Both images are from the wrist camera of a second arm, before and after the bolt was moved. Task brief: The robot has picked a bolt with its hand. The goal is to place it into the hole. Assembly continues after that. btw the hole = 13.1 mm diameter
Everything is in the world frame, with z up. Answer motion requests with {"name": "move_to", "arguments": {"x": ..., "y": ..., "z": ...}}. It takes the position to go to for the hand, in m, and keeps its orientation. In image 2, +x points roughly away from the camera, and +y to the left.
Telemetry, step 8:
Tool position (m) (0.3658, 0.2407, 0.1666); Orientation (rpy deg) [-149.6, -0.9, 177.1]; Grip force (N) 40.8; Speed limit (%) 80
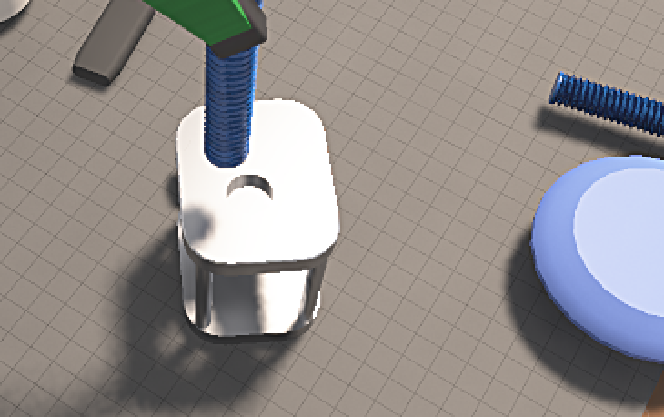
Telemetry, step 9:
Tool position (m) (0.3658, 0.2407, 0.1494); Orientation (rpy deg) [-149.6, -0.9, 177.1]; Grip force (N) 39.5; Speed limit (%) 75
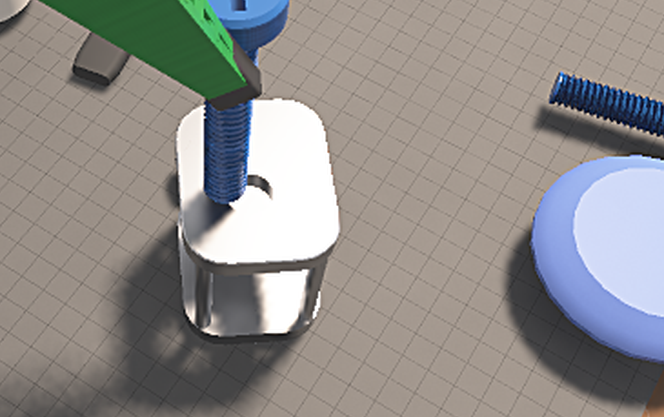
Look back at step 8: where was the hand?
(0.3658, 0.2407, 0.1666)
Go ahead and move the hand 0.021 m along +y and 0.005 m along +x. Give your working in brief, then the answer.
Now at (0.3658, 0.2407, 0.1494)
Move by (0.0050, 0.0210, 0.0000)
x: 0.3658 + 0.0050 = 0.3708
y: 0.2407 + 0.0210 = 0.2617
z: 0.1494 + 0.0000 = 0.1494
Answer: {"name": "move_to", "arguments": {"x": 0.3708, "y": 0.2617, "z": 0.1494}}
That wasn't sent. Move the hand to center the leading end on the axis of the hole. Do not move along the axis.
{"name": "move_to", "arguments": {"x": 0.3652, "y": 0.2336, "z": 0.1494}}
